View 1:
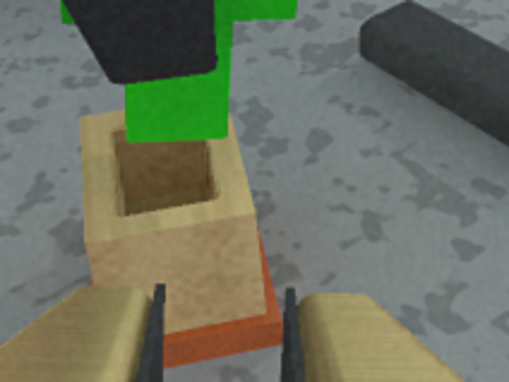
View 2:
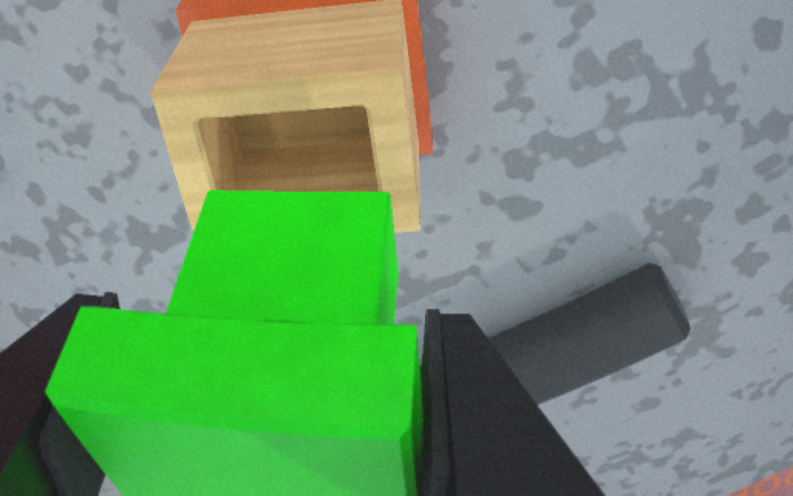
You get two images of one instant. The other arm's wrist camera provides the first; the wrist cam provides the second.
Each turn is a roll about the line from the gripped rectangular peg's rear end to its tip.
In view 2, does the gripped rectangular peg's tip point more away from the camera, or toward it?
away
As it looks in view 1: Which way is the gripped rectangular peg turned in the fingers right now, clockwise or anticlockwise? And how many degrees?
5.4° anticlockwise
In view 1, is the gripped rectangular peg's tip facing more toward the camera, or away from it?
away
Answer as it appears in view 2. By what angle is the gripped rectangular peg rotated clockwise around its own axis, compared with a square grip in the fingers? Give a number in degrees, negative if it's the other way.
-5.4
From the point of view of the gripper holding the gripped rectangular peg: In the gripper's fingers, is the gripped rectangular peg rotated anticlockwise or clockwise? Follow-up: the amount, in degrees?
5.4° anticlockwise
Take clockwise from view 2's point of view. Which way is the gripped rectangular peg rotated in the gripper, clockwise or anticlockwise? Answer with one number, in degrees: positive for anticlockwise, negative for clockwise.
5.4
